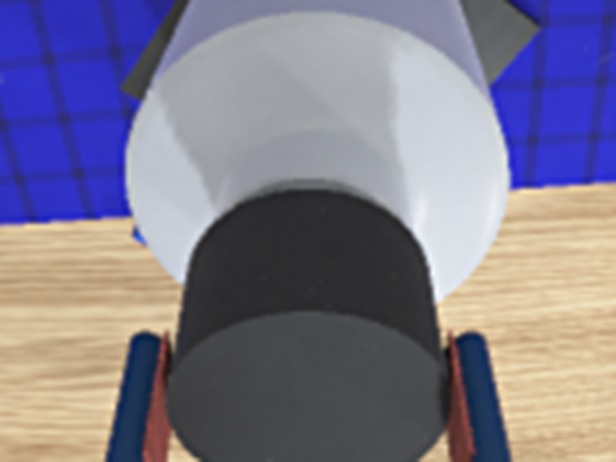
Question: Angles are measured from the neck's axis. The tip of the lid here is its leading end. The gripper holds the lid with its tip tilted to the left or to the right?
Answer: The tip is tilted to the left.
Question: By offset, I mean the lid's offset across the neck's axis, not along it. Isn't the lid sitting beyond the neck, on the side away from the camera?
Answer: No
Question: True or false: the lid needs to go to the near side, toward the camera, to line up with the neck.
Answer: False
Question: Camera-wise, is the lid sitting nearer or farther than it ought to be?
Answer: nearer
